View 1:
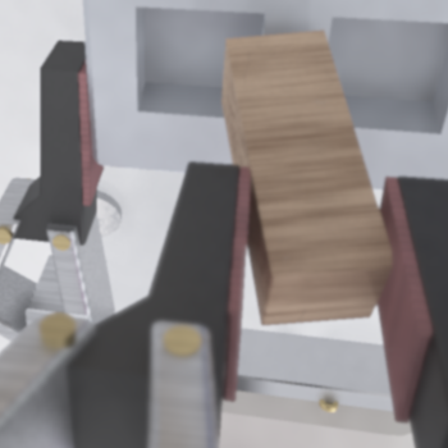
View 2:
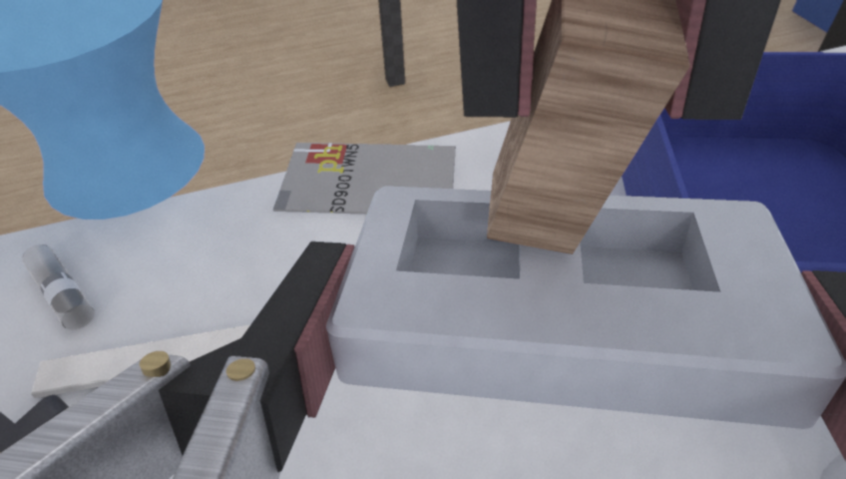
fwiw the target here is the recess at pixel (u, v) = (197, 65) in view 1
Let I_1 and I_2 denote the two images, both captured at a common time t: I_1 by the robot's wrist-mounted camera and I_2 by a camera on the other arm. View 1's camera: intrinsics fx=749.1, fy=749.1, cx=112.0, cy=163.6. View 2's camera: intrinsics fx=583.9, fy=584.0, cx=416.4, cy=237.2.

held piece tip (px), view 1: [269, 67]
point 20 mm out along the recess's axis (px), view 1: [187, 122]
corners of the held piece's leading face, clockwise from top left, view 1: [225, 37], [323, 28], [310, 93], [221, 101]
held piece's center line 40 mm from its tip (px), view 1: [312, 245]
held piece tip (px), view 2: [530, 212]
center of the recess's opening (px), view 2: [462, 235]
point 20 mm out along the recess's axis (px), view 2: [461, 158]
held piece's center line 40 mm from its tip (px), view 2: [598, 65]
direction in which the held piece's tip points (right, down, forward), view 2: [-0.11, 0.56, 0.82]
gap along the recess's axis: 5 mm
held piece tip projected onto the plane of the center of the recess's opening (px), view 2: [529, 229]
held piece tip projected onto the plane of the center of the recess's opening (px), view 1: [270, 55]
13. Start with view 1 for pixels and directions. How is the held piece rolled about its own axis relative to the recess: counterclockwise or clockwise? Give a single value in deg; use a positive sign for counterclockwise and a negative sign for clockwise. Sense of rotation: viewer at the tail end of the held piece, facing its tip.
1
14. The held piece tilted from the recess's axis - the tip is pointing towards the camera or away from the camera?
towards
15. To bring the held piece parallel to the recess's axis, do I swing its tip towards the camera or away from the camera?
away
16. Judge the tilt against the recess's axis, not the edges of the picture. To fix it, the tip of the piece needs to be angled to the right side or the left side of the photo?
It needs to be angled to the right side.
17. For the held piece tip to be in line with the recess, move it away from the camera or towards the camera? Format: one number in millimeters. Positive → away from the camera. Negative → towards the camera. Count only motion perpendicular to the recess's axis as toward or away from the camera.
4
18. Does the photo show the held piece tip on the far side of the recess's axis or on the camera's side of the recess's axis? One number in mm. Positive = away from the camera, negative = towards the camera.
-4
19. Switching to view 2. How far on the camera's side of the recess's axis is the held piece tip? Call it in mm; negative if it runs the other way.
-3
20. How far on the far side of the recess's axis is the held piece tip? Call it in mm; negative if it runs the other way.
3
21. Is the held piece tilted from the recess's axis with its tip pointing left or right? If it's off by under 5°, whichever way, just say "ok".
left
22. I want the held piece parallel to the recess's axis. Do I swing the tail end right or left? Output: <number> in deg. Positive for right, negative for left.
-12
